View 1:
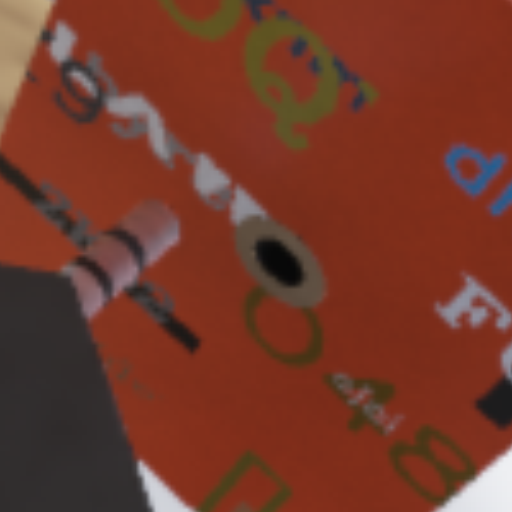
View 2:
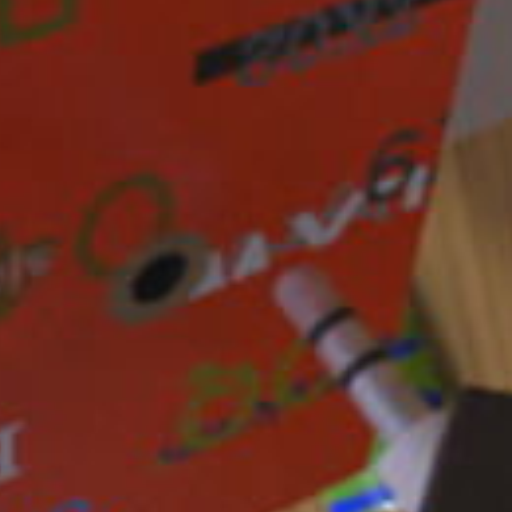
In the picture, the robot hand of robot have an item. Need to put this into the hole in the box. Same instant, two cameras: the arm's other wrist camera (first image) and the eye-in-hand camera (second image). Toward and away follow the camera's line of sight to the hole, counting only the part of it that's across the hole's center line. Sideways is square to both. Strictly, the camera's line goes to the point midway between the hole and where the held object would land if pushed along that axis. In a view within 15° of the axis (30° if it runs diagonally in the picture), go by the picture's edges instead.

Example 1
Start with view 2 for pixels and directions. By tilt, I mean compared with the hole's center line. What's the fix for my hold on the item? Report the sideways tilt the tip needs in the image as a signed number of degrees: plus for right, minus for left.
-3.5°
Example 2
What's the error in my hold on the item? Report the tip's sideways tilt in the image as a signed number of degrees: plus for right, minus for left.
3.5°
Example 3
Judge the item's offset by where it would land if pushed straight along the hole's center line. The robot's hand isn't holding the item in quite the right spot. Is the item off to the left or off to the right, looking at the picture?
It's off to the right.
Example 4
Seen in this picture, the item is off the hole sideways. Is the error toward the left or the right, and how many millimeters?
Toward the right, 6.4 mm
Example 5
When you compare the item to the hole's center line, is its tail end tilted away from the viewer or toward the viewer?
Away
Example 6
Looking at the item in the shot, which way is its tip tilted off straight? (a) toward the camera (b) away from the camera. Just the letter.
a
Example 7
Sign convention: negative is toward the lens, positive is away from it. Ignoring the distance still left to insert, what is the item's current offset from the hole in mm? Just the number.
4.0
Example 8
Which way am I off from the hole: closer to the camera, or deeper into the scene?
Deeper into the scene.
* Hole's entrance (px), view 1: (279, 261)
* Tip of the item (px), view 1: (163, 217)
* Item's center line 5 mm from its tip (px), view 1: (117, 257)
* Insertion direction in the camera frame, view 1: [0.65, -0.64, 0.42]
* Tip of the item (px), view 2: (292, 276)
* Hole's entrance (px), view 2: (159, 277)
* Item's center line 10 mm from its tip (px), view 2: (383, 393)
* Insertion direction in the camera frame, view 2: [-0.64, -0.71, 0.31]
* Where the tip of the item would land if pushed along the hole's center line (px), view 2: (259, 238)
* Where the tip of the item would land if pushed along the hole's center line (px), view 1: (198, 185)
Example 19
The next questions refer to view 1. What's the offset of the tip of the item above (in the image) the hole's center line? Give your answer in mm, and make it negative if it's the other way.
7.5
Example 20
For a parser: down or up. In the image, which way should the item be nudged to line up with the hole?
down
